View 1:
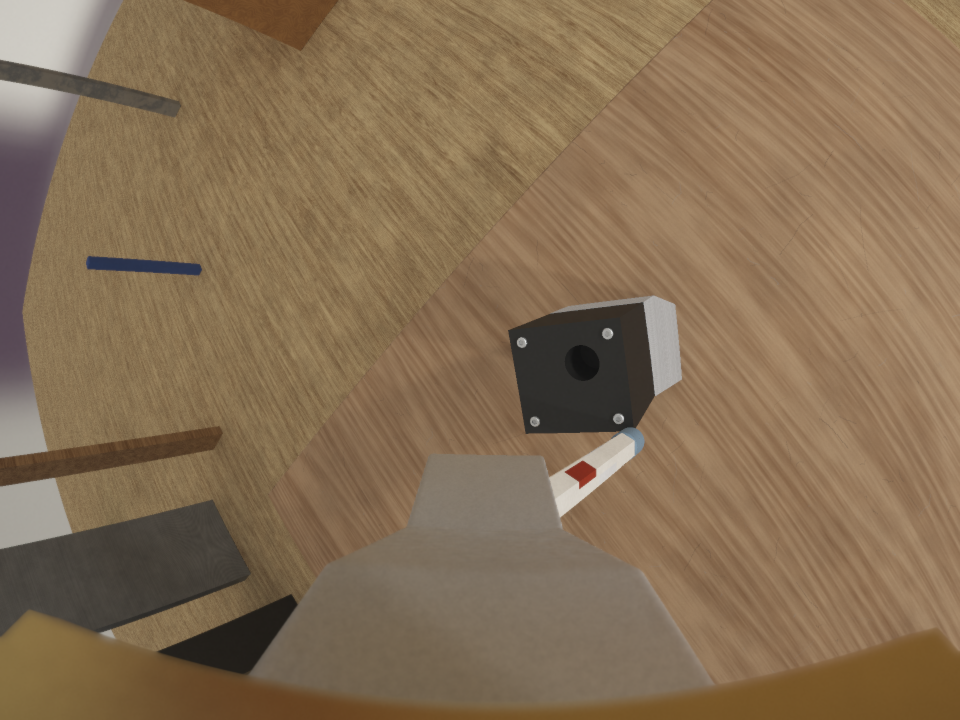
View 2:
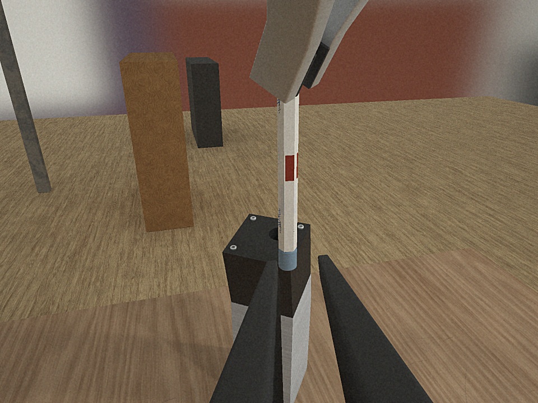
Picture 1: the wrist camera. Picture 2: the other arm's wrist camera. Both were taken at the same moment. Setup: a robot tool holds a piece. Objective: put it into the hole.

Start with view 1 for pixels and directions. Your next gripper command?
Tilt the piece's rear end 3° right and 10° toward the bottom of the picture, pivoting on its leading end. Move the piece 22.7 mm left and 27.2 mm toward the top of the picture. Then slide it straight in.
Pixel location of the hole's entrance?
(581, 363)
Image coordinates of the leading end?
(631, 440)
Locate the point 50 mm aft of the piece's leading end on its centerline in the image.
(588, 471)
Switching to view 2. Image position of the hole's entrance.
(279, 233)
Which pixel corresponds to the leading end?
(287, 266)
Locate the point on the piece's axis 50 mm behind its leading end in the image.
(287, 189)
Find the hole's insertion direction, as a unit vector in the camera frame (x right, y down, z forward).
[0.06, 0.82, 0.57]
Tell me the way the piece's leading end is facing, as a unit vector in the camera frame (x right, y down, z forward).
[0.02, 0.91, 0.42]
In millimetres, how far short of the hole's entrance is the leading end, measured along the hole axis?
2.7 mm
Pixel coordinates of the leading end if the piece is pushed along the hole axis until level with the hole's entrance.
(287, 270)
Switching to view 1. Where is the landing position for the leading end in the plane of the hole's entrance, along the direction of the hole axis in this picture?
(632, 438)
